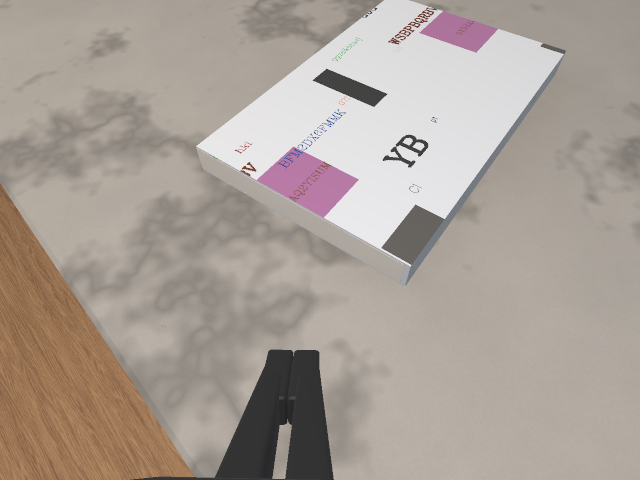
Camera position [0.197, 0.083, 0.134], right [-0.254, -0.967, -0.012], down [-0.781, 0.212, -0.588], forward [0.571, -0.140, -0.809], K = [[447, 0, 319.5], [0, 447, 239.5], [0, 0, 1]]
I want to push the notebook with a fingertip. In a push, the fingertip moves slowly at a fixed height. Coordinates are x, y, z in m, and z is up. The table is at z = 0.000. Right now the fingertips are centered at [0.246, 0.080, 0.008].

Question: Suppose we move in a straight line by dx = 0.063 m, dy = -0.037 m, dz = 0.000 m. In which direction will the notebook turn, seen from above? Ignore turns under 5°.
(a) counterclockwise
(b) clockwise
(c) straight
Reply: c

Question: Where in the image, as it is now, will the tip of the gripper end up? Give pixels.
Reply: [352, 184]
